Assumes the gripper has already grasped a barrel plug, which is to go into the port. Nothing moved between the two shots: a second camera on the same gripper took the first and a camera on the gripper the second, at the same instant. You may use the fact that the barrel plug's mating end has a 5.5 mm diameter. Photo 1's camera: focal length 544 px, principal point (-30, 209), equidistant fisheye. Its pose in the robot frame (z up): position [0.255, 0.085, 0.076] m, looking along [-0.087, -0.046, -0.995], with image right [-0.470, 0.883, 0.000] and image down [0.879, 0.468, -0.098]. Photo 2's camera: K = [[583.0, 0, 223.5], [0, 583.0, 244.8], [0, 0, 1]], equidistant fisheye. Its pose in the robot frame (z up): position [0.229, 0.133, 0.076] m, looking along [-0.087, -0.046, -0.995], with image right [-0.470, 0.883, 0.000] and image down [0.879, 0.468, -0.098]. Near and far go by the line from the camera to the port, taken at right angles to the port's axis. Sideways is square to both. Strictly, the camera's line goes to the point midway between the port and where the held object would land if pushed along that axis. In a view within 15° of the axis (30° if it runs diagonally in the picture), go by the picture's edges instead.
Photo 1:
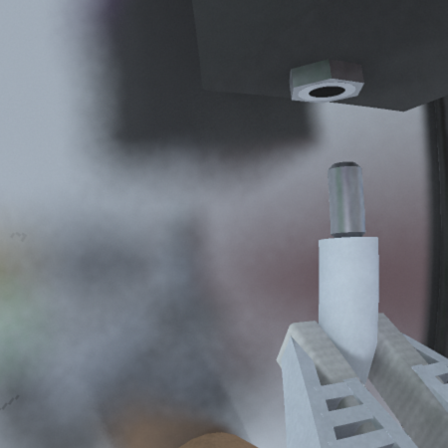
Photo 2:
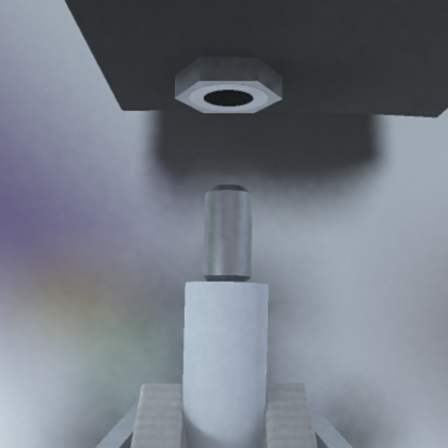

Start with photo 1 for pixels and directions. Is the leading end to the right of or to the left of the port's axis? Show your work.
Leading end at (344, 164), port at (326, 91)
Gap along the axis ≈ 11.7 mm
Pushed straight in, it lands at (335, 87)
Its miss has a component of 8.5 px to the right
Scale that way ≈ 6.06 px/mm
Offset = 8.5 / 6.06 = 1.4 mm
So: Right

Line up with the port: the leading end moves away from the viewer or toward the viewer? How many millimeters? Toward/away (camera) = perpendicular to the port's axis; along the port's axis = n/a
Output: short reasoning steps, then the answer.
Photo 1: leading end at (344, 164), port at (326, 91)
Photo 2: leading end at (229, 188), port at (228, 98)
Let g be the gap along the axis, d the offset away from photo 1's camera, and s the offset to the right in photo 1
s ≈ 1.4 mm
In photo 1 it looks 10.8 mm out along the axis: 0.96 g + 0.28 d = 10.8
In photo 2 it looks 0.1 mm across the axis (right is positive): 0.63 d + 0.78 s = 0.1
Solving: g = 11.7 mm, d = -1.6 mm
So: 1.6 mm away

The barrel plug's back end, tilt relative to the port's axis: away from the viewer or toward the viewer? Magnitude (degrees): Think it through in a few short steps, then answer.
If it were straight, the barrel plug would be seen about 81° from end-on
It's seen about 80° from end-on
Its back end leans 81 - 80 = 1° toward the viewer, so its leading end points away from the viewer
So: 1° toward

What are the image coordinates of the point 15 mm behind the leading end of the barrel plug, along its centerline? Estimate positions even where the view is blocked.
(348, 266)

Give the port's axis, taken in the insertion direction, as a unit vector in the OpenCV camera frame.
[0.01, -1.00, 0.10]

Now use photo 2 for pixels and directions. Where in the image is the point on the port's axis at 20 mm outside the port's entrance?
(227, 261)

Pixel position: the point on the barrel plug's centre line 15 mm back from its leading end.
(226, 319)

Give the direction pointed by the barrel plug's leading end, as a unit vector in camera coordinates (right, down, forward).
[0.02, -0.99, 0.12]

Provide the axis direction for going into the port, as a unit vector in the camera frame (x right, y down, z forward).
[0.01, -1.00, 0.10]

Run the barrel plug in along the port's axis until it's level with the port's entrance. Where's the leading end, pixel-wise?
(229, 92)
